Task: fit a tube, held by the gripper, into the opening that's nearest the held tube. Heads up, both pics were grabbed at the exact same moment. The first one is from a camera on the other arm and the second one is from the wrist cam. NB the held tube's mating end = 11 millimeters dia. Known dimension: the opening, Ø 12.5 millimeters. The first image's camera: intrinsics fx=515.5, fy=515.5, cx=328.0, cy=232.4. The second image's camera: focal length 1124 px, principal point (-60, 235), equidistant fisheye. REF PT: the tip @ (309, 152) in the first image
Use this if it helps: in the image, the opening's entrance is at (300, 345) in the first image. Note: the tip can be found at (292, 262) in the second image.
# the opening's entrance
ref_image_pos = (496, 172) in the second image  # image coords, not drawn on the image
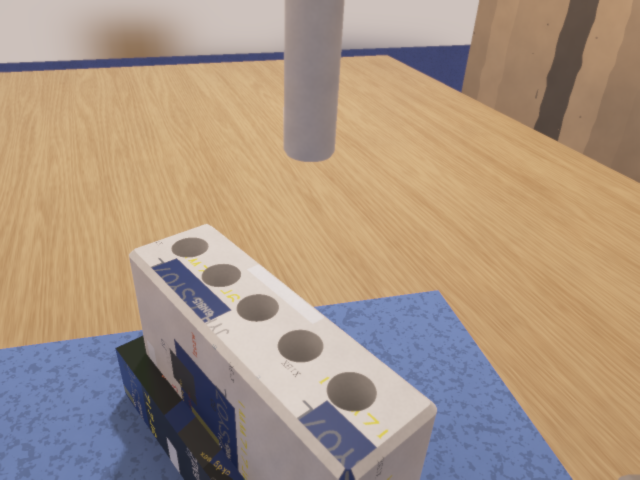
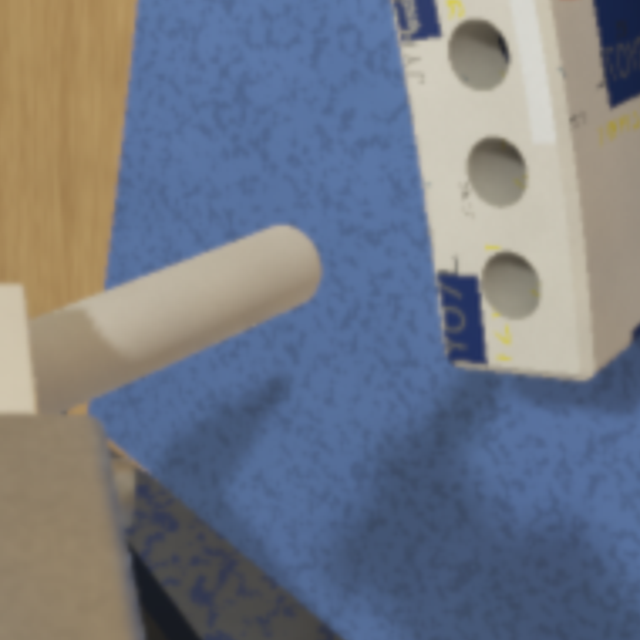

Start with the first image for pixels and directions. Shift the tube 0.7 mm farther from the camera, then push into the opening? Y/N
No. That move goes the wrong way. Move the tube 0.7 mm closer to the camera. Then push it straight in.
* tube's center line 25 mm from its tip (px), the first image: (313, 30)
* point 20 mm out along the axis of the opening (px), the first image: (302, 287)
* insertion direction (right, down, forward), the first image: [-0.06, 0.85, 0.53]
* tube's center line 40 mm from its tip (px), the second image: (63, 359)
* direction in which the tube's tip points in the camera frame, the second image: [0.83, -0.26, 0.49]
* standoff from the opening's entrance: 56.1 mm
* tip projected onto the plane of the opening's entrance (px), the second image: (499, 170)
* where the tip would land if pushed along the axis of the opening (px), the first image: (301, 343)
